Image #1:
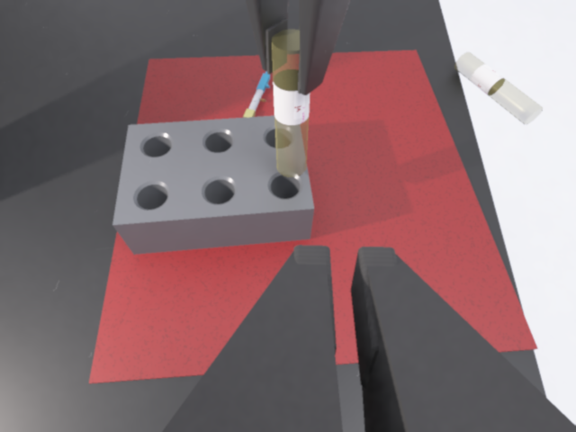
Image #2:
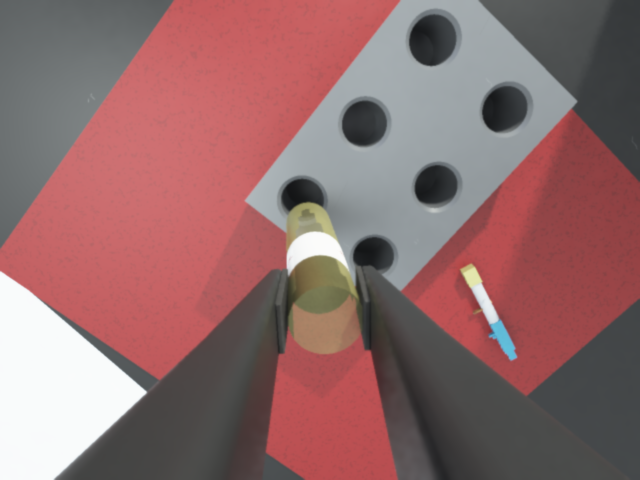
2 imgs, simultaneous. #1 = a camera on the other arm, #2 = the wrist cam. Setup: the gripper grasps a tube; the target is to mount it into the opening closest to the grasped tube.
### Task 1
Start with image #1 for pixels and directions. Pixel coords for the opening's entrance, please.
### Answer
(285, 184)

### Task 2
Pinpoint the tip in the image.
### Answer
(291, 167)

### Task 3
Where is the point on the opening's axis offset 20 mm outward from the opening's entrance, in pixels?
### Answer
(285, 167)

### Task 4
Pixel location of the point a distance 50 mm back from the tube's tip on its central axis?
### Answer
(291, 110)

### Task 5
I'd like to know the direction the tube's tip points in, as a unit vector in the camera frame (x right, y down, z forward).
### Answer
[0.01, 0.61, 0.79]

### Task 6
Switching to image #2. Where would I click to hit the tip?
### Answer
(308, 223)

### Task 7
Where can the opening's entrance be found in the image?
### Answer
(302, 201)

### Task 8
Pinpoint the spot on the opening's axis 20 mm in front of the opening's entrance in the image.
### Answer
(301, 209)

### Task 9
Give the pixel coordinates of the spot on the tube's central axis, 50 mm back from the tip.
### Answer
(315, 261)

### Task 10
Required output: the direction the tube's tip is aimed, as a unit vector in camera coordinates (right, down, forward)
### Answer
[-0.09, -0.33, 0.94]

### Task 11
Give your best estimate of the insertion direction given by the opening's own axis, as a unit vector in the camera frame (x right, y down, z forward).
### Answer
[-0.02, -0.29, 0.96]

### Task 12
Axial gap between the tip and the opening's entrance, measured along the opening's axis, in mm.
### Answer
9.6 mm

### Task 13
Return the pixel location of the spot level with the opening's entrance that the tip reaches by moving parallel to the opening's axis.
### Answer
(308, 218)

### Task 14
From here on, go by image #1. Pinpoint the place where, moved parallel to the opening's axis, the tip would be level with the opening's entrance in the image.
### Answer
(291, 175)

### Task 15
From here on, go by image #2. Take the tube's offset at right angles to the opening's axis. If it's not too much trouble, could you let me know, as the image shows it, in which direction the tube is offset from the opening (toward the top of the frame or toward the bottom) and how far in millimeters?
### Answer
Toward the bottom of the frame, 9.0 mm

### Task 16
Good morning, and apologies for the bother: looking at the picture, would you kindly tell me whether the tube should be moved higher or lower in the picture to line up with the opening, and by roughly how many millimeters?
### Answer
Higher, by 9.0 mm

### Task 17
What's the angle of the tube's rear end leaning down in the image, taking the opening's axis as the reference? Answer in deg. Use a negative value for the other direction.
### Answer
+2.3

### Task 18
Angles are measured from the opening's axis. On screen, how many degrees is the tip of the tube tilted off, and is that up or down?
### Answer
2.3°, up

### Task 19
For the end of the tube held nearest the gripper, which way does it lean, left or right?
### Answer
right

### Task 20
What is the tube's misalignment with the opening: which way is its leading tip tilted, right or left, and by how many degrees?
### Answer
Left, 4.0 degrees

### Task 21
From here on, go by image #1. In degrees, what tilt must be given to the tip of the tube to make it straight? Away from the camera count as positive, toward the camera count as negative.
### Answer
+4.5°
